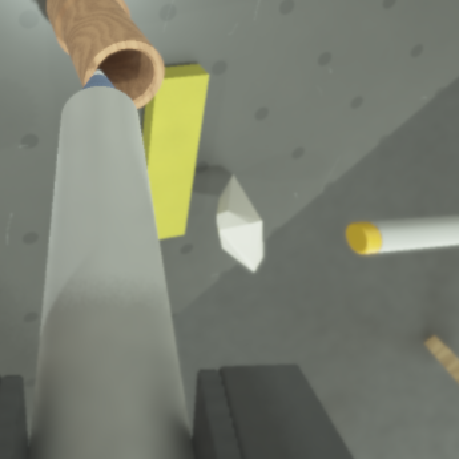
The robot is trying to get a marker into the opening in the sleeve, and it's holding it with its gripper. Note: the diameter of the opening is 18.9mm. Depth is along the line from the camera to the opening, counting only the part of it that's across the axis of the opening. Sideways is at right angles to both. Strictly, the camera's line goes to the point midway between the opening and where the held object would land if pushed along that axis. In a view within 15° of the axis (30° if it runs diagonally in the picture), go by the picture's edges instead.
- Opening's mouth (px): (125, 78)
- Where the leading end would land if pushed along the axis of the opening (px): (95, 67)
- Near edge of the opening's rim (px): (112, 54)
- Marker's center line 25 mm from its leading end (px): (100, 126)

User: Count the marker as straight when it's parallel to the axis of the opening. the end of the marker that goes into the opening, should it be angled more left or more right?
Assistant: left

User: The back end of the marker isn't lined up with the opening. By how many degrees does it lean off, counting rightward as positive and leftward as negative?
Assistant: -12°

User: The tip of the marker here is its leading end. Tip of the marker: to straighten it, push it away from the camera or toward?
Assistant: Toward
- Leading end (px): (98, 72)

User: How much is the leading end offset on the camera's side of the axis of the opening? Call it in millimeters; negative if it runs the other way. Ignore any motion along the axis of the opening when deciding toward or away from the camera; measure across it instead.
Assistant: 9

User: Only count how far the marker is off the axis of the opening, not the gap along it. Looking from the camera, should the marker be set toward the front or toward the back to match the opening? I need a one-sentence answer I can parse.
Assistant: It should be set toward the back.
